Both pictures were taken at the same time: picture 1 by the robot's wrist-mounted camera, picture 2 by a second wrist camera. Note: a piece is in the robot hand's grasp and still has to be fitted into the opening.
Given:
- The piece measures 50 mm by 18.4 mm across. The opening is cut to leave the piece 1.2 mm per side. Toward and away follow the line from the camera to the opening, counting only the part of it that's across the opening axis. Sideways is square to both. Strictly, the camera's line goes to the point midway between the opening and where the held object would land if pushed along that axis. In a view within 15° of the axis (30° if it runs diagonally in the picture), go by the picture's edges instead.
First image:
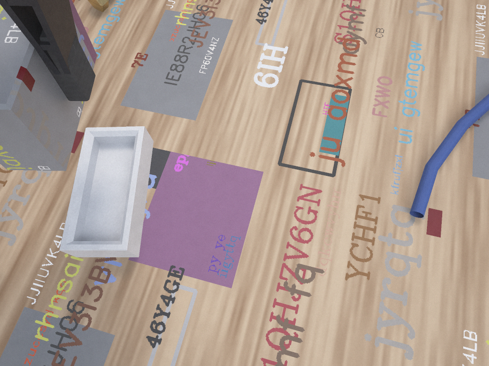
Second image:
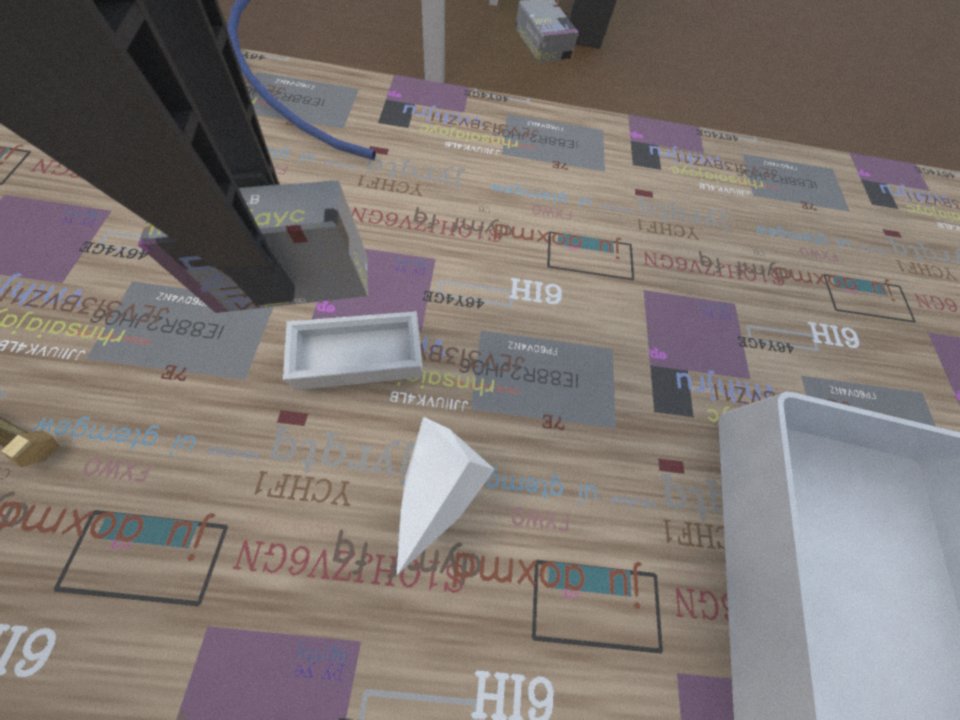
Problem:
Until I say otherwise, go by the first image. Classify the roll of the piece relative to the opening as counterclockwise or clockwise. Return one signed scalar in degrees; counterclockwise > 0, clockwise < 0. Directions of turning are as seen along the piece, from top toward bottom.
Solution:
0

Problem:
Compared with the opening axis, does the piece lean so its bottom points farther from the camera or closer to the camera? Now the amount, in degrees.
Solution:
Farther, 1°

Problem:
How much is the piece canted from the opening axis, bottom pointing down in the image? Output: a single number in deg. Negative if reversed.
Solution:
6

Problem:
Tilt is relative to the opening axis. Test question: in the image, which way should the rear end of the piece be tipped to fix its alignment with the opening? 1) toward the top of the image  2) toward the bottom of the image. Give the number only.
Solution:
2
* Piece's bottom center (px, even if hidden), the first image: (57, 109)
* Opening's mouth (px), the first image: (104, 183)
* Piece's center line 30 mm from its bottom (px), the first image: (8, 40)
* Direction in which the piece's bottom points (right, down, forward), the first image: [-0.02, 0.45, 0.89]
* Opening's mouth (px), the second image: (353, 343)
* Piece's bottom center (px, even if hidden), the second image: (296, 284)
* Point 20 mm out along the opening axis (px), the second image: (342, 323)
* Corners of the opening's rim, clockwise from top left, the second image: (295, 328), (407, 319), (410, 358), (293, 369)
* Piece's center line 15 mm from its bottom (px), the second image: (275, 254)
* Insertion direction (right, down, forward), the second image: [-0.09, 0.38, 0.92]
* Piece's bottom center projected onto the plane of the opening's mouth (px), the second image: (333, 341)
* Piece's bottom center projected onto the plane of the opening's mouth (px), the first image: (111, 166)

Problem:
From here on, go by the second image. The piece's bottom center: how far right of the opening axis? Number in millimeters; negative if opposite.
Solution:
-7.2

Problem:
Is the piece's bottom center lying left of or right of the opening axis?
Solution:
Left
